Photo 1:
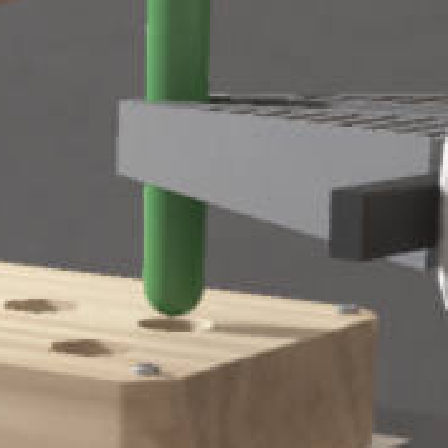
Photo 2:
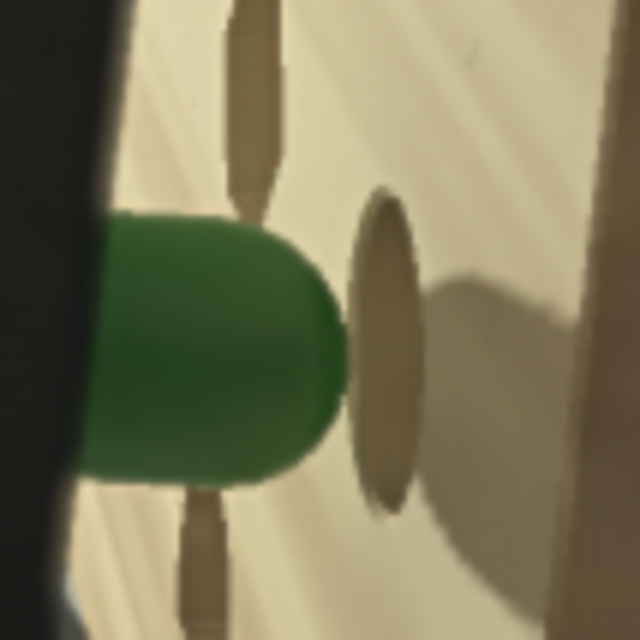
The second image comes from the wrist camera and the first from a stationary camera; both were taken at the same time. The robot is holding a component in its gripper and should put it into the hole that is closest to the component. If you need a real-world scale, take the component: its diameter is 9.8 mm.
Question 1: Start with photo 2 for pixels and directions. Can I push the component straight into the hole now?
Yes. It's lined up and straight, so slide it straight in.
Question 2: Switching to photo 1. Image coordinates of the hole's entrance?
(175, 324)
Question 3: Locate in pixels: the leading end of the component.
(173, 315)
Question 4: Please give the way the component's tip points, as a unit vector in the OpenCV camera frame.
[0.00, 0.98, 0.22]
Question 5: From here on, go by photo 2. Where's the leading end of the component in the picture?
(345, 359)
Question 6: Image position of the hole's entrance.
(382, 352)
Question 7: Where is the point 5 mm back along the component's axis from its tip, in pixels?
(213, 351)
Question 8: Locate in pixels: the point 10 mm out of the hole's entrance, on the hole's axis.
(119, 337)
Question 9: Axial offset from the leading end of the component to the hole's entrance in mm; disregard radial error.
1.4 mm
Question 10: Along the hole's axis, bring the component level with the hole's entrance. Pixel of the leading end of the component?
(381, 361)
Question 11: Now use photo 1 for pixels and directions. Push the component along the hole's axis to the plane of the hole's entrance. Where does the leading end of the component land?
(173, 324)
